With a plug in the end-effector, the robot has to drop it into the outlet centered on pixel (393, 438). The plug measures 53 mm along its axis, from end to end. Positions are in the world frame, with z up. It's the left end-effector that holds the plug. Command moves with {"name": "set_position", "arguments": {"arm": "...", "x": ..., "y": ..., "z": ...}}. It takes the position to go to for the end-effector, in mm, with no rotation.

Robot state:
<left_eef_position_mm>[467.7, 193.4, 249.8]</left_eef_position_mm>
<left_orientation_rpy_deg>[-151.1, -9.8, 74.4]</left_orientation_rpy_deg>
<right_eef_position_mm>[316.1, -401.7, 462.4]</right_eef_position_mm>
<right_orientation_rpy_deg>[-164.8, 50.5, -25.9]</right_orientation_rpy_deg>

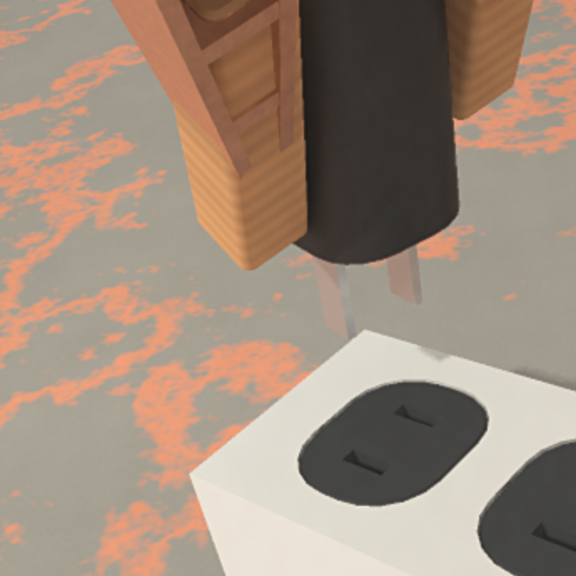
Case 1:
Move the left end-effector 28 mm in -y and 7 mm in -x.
{"name": "set_position", "arguments": {"arm": "left", "x": 460.7, "y": 165.4, "z": 249.8}}
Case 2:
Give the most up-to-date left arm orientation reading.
[-151.1, -9.8, 74.4]
